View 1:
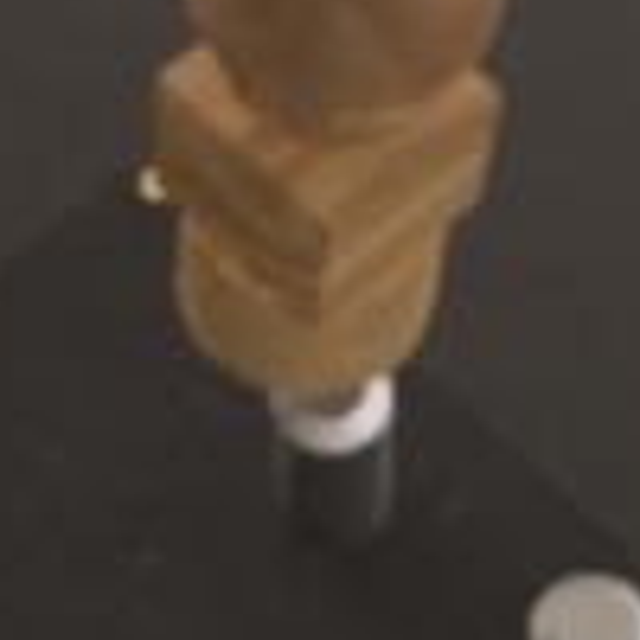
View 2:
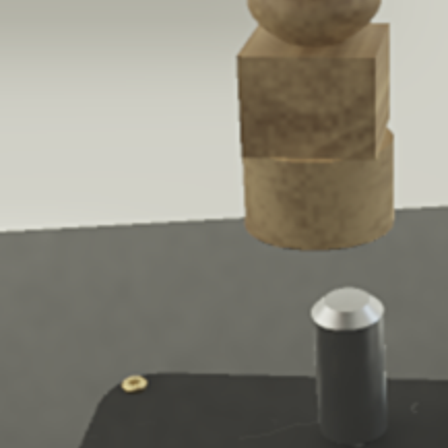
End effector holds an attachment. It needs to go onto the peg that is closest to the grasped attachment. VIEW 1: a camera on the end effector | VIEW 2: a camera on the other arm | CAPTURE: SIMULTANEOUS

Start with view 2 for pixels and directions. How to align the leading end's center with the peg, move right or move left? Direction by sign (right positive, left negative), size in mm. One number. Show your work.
Leading end at (319, 223), peg at (346, 299)
Gap along the axis ≈ 12.4 mm
Pushed straight on, it lands at (324, 296)
Its miss has a component of 22.4 px left
Scale that way ≈ 6.62 px/mm
Offset = 22.4 / 6.62 = 3.4 mm
So: +3.4
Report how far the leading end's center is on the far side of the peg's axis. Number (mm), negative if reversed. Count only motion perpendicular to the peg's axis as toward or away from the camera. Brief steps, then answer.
View 2: leading end at (319, 223), peg at (346, 299)
View 1: leading end at (304, 282), peg at (330, 383)
Let g be the gap along the axis, d the offset away from view 2's camera, and s the offset to the right in view 2
s ≈ -3.4 mm
In view 2 it looks 11.3 mm out along the axis: 0.86 g + 0.51 d = 11.3
In view 1 it looks -1.8 mm across the axis (right is positive): 0.62 d + 0.78 s = -1.8
Solving: g = 12.3 mm, d = 1.4 mm
So: +1.4
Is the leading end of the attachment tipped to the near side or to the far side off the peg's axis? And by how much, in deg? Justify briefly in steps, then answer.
Leading end at (319, 223)
20 mm back along its center line: (316, 89)
If it were straight, that would be at (311, 95)
The difference has a component of 6.8 px to the far side
At about 2.87 px/mm, that's 6.8 / 2.87 = 2.4 mm
Its rear end leans asin(2.4 / 20) = 7° that way, so its leading end points to the near side
So: Near side, 7°
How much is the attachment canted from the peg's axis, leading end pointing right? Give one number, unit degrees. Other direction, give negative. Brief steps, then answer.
Leading end at (319, 223)
20 mm back along its center line: (316, 89)
If it were straight, that would be at (311, 95)
The difference has a component of 5.6 px right
At about 7.15 px/mm, that's 5.6 / 7.15 = 0.8 mm
Its rear end leans asin(0.8 / 20) = 2° that way, so its leading end points left
So: -2
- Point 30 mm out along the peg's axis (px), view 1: (322, 204)
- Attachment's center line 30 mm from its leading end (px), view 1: (333, 58)
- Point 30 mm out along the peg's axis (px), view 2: (336, 113)
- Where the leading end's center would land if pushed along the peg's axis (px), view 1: (308, 352)
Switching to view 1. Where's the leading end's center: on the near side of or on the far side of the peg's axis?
Far side
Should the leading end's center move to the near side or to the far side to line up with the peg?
Near side
